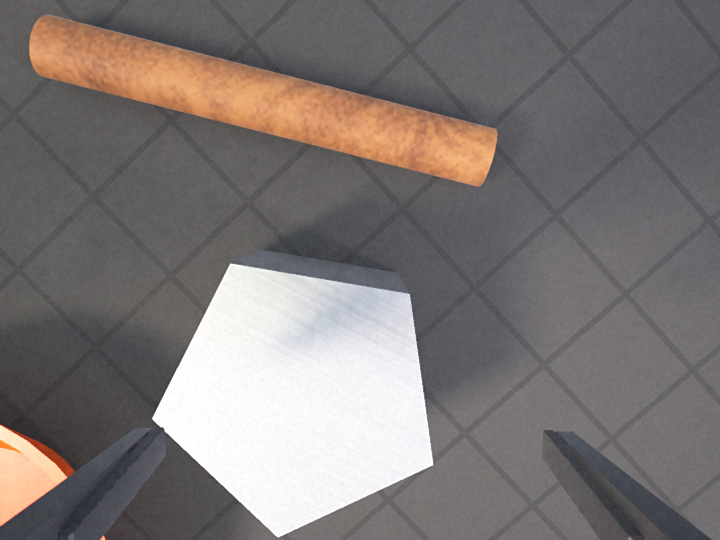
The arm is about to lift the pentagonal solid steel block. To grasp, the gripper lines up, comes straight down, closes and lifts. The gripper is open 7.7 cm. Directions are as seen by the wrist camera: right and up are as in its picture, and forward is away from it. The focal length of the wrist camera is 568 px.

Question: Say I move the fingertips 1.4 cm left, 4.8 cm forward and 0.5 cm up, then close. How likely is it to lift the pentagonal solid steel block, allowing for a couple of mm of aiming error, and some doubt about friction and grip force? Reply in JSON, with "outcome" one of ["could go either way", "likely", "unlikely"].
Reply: {"outcome": "could go either way"}
